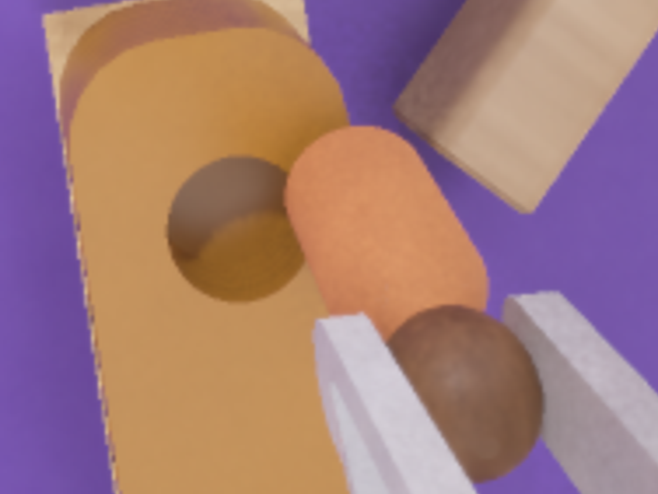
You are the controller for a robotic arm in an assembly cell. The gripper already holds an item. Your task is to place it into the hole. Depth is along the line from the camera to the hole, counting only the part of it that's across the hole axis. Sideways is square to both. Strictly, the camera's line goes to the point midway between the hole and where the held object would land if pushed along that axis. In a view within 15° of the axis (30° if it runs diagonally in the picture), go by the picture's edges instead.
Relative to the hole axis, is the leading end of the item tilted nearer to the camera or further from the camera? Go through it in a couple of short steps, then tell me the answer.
If it were straight, the item would be seen about 24° from end-on
It's seen about 34° from end-on
Its back end leans 34 - 24 = 10° further from the camera, so its leading end points nearer to the camera
Answer: Nearer
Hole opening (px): (239, 229)
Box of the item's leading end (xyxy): [288, 127, 421, 251]
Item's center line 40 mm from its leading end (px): (483, 439)
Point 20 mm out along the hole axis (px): (277, 307)
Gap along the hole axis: 1.5 mm
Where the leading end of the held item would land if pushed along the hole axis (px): (351, 185)
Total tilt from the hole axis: 10°
